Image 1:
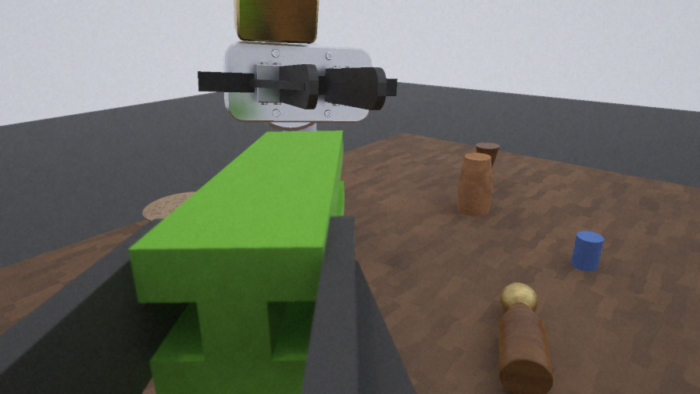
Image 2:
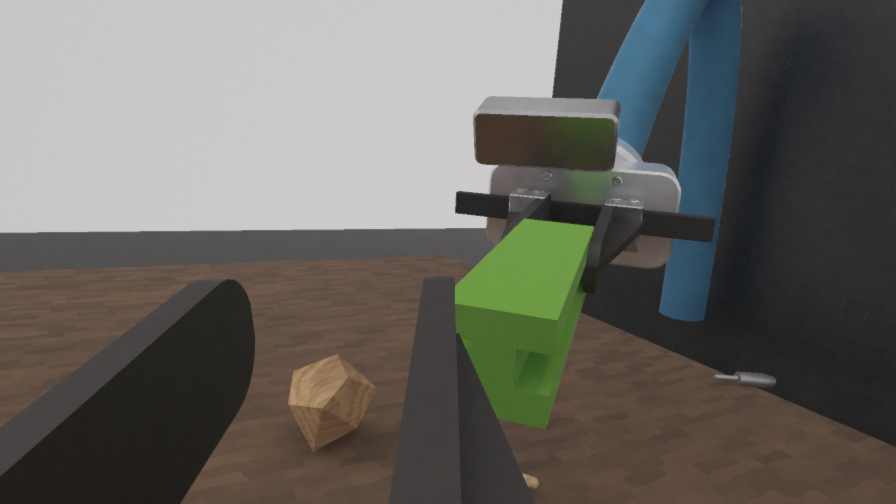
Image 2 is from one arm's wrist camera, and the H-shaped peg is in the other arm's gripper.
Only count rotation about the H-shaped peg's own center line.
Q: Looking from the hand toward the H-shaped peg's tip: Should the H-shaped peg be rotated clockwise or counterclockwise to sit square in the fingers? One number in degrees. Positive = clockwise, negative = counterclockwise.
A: 0

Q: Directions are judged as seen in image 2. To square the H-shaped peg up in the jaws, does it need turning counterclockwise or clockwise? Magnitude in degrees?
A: 0°
